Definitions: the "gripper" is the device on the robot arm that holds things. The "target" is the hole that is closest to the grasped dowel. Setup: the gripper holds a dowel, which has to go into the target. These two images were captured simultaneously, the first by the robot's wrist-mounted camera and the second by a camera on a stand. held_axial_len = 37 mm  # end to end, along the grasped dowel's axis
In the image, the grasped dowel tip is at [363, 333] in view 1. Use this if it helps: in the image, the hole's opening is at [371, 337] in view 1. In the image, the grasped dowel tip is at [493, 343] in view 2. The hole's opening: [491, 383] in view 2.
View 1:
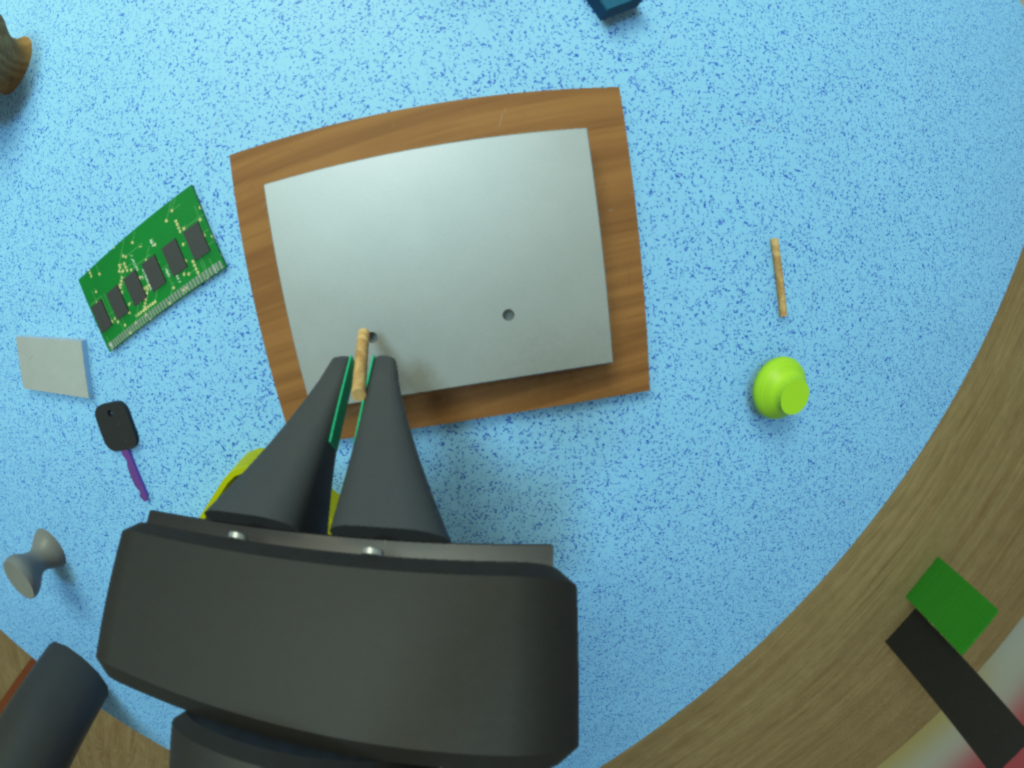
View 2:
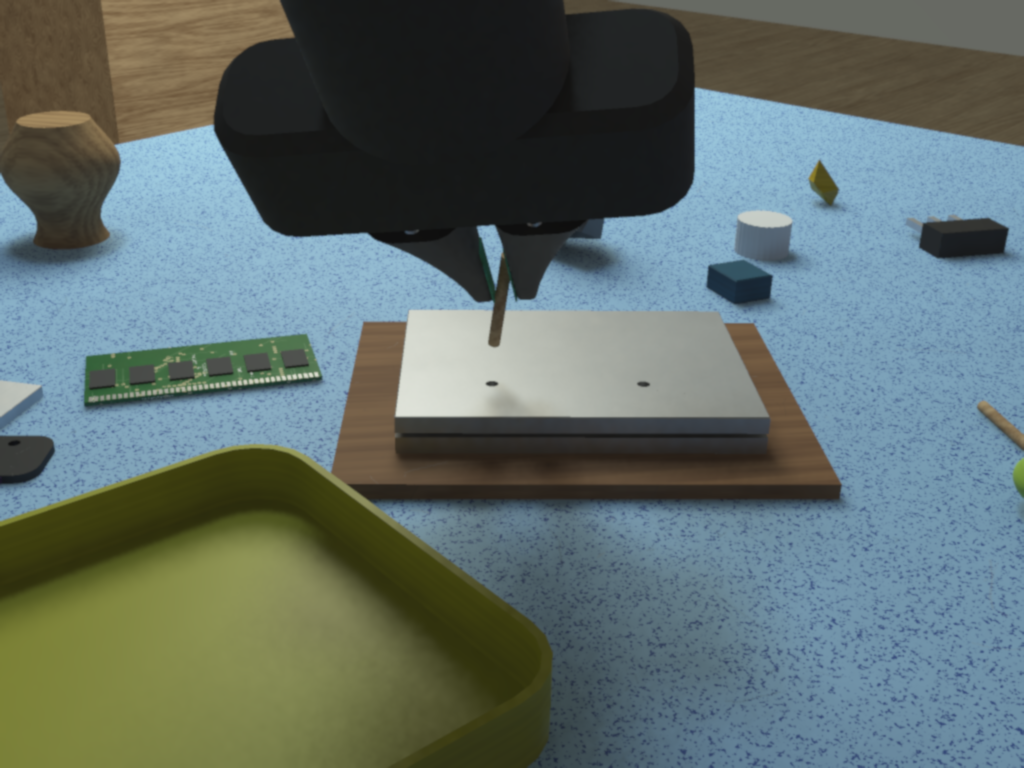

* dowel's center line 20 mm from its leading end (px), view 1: [361, 363]
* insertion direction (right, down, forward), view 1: [-0.09, -0.31, 0.95]
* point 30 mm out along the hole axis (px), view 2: [492, 300]
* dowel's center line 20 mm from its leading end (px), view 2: [501, 296]
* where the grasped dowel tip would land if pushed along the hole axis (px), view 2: [493, 378]
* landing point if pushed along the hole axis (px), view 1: [371, 326]
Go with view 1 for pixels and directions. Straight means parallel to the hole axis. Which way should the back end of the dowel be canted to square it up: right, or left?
It should be canted left.
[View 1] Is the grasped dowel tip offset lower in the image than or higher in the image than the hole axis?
higher
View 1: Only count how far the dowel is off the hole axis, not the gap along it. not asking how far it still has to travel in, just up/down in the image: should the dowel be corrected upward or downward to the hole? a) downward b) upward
a
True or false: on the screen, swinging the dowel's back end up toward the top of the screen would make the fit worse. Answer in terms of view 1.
False
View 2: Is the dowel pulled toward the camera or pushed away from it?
pushed
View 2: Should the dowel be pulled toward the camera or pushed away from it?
pulled
